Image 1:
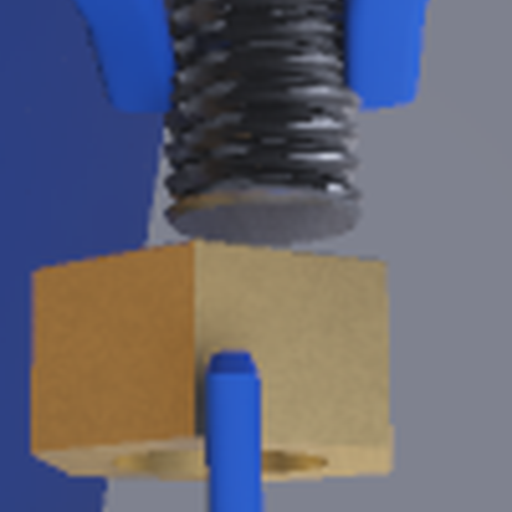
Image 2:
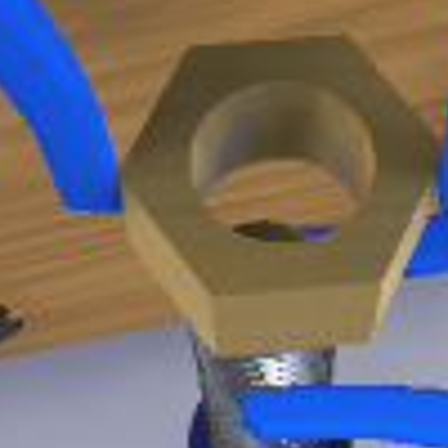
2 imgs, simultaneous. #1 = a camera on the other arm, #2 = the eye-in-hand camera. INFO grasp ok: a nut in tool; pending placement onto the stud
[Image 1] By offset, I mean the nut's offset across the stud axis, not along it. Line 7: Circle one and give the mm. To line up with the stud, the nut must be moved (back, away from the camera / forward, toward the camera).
Back, away from the camera, 2.5 mm
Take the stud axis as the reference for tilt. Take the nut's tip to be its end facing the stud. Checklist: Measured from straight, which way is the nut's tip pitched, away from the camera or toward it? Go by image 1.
The tip is pitched 2° away from the camera.
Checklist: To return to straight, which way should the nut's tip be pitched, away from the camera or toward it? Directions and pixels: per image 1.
The tip should be pitched 2° toward the camera.
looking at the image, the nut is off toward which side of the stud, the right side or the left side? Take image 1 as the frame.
the left side
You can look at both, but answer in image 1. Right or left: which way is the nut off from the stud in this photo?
It's off to the left.
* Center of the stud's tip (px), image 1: [263, 225]
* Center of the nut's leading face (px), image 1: [220, 287]
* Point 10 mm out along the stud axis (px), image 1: [265, 325]
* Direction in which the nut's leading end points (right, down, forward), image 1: [0.00, -0.98, 0.18]
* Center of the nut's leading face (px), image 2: [279, 231]
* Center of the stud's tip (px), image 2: [260, 286]
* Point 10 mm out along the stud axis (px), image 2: [258, 251]
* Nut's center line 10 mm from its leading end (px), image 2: [280, 191]
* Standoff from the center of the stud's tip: 6.7 mm
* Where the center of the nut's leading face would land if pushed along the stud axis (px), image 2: [280, 255]
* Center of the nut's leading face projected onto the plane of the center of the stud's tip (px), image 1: [219, 219]
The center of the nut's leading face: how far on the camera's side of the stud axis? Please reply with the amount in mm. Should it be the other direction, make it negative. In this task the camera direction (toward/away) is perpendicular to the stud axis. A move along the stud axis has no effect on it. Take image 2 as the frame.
-4.2
